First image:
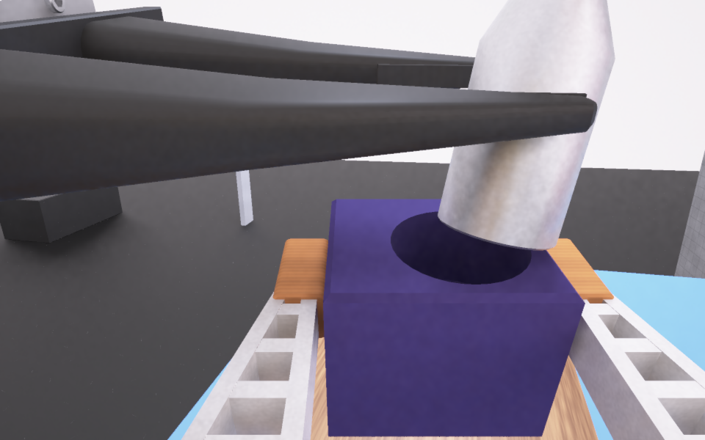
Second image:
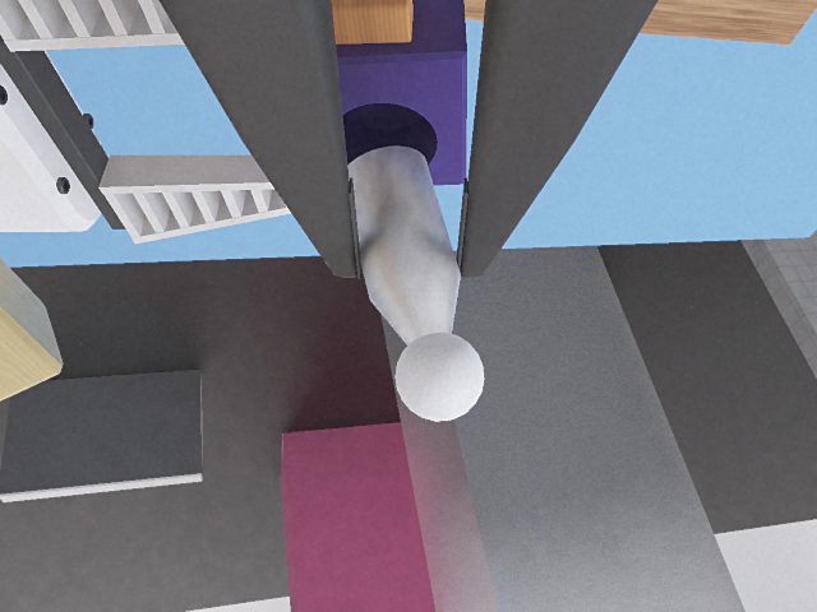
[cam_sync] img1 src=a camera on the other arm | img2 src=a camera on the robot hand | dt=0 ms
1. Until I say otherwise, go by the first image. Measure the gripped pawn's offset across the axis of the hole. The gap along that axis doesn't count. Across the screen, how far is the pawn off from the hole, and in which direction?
7 mm to the right

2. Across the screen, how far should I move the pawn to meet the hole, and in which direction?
7 mm to the left

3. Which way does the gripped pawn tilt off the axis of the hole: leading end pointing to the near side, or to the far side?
Near side

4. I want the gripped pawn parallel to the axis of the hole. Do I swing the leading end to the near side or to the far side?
Far side
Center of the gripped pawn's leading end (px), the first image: (494, 229)
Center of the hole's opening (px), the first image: (459, 242)
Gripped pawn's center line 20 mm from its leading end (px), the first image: (520, 134)
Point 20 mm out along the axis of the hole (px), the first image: (471, 154)
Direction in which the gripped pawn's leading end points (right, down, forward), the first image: [-0.18, 0.95, 0.25]
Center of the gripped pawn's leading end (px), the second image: (383, 171)
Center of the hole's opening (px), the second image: (383, 144)
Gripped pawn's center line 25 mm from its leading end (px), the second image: (405, 251)
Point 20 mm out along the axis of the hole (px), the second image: (381, 202)
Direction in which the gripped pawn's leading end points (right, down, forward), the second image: [-0.24, -0.90, 0.37]
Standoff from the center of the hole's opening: 3 mm
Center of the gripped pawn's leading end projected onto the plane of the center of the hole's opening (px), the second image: (383, 162)
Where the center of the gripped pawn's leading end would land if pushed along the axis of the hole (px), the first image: (491, 244)

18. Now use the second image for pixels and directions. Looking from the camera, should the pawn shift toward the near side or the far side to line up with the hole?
Near side

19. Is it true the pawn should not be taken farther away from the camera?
Yes

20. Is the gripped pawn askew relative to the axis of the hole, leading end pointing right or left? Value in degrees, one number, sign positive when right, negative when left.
-14

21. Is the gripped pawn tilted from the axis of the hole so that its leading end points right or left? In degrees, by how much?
14° left
